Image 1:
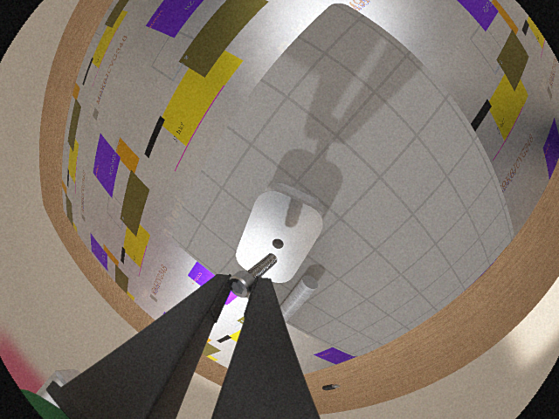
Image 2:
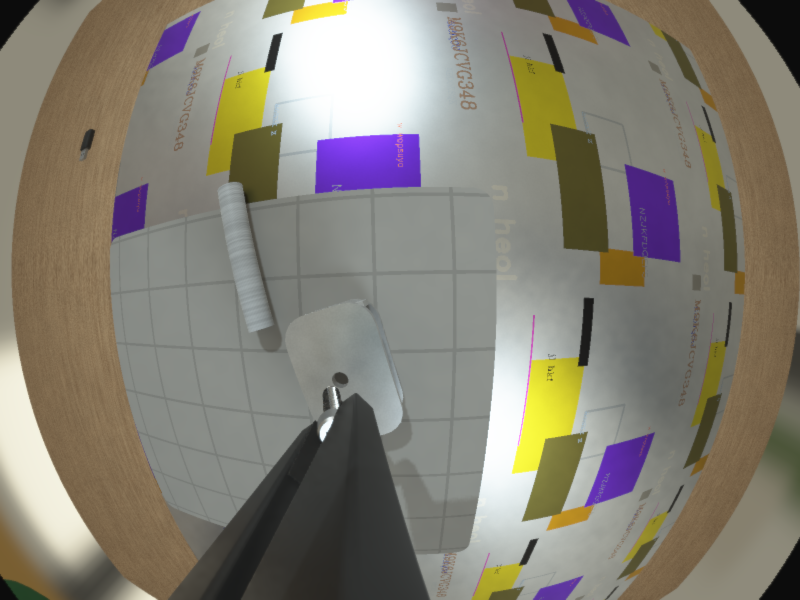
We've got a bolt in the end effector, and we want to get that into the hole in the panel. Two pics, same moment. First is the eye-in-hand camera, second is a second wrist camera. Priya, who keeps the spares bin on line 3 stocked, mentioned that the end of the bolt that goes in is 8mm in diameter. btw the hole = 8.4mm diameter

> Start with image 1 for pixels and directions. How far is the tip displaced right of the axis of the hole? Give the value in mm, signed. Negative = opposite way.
0.0
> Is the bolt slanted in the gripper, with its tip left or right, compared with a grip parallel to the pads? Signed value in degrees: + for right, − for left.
20
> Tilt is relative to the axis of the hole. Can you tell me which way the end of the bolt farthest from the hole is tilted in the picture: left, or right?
Left
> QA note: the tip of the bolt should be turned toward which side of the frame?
Left
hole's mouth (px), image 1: [277, 243]
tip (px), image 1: [271, 258]
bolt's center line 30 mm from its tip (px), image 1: [245, 281]
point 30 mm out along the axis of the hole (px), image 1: [267, 270]
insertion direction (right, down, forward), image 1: [0.19, -0.37, 0.91]
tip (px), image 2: [331, 393]
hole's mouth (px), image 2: [340, 380]
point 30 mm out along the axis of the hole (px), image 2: [324, 405]
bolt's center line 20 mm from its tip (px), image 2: [333, 413]
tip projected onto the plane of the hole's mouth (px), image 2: [340, 380]
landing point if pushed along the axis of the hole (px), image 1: [277, 243]
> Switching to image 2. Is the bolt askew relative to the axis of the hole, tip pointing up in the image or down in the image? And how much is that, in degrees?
down, 2 deg
